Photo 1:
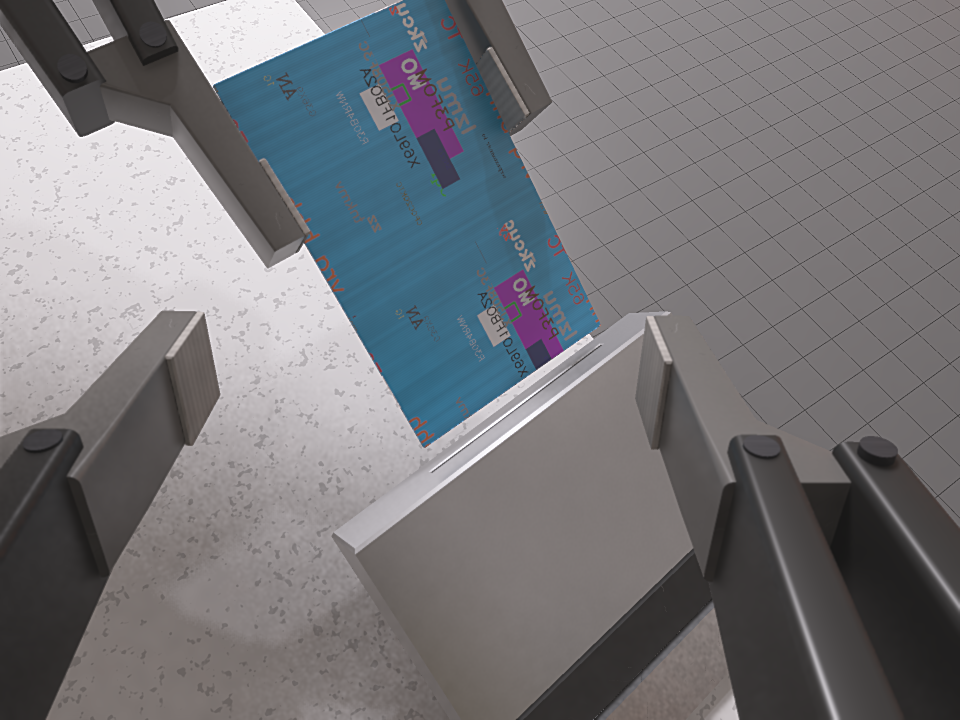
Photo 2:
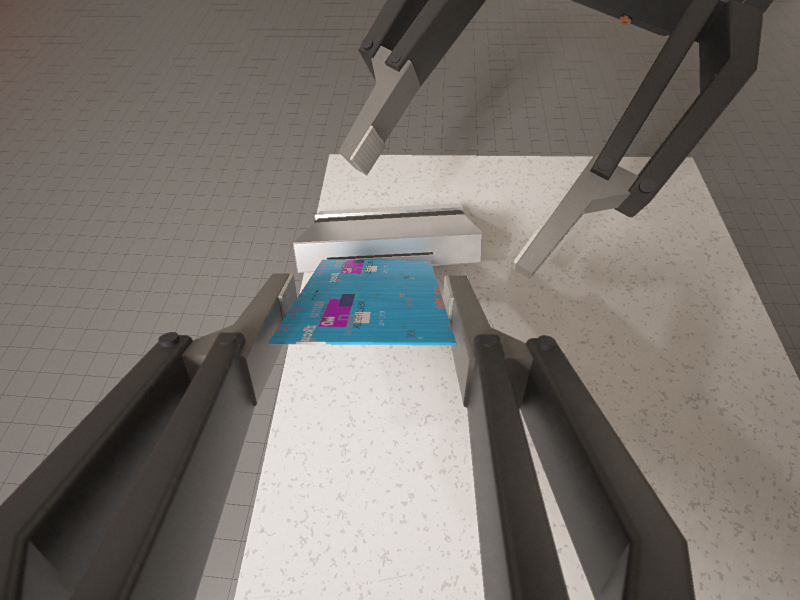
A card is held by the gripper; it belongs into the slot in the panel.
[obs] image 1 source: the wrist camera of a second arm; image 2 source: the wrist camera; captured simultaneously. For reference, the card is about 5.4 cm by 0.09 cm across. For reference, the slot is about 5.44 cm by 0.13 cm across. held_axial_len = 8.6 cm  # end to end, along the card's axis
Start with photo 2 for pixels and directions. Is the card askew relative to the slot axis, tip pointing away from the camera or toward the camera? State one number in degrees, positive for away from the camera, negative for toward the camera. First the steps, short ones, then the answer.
If it were straight, the card would be seen about 16° from end-on
It's seen about 16° from end-on
Its rear end leans 16 - 16 = 0°
Final answer: 0
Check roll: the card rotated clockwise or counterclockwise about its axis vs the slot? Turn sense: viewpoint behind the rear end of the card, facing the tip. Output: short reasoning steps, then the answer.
Across its tip, its midline runs from [325, 260] to [427, 261]
Matched to the slot, that would run from [325, 263] to [427, 257]
So it's rolled about 4° clockwise
Final answer: clockwise
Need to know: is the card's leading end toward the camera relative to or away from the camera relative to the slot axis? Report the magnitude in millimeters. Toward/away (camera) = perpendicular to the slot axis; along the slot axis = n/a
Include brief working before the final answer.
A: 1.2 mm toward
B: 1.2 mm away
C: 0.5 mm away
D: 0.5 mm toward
Photo 2: tip at [376, 260], slot at [380, 256]
Photo 1: tip at [516, 383], slot at [521, 404]
Let g be the gap along the axis, d the offset away from photo 2's camera, and s the offset to the right in photo 2
s ≈ -1.6 mm
In photo 2 it looks 2.4 mm out along the axis: 0.27 g + 0.96 d + 0.01 s = 2.4
In photo 1 it looks 4.8 mm out along the axis: 0.94 g + 0.33 d - 0.07 s = 4.8
Solving: g = 4.6 mm, d = 1.2 mm
Final answer: B
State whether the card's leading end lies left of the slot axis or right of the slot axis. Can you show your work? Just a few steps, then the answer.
Tip at [376, 260], slot at [380, 256]
Gap along the axis ≈ 4.5 mm
Pushed straight in, it lands at [376, 258]
Its miss has a component of 3.1 px left
Scale that way ≈ 1.97 px/mm
Offset = 3.1 / 1.97 = 1.6 mm
Final answer: left
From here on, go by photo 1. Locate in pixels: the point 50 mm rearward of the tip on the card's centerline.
[414, 191]
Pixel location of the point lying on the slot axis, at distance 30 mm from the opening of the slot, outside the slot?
[462, 292]
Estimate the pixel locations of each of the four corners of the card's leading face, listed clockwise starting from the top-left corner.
[428, 444], [595, 328], [597, 328], [429, 445]
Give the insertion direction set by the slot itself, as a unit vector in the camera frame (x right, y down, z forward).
[0.46, 0.85, 0.27]
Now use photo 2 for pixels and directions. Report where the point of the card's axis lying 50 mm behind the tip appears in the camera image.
[370, 297]
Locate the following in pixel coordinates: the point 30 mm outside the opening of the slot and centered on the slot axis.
[377, 274]
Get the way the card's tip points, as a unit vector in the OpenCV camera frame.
[-0.01, -0.37, 0.93]
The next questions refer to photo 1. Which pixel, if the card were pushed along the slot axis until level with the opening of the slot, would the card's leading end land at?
[524, 399]
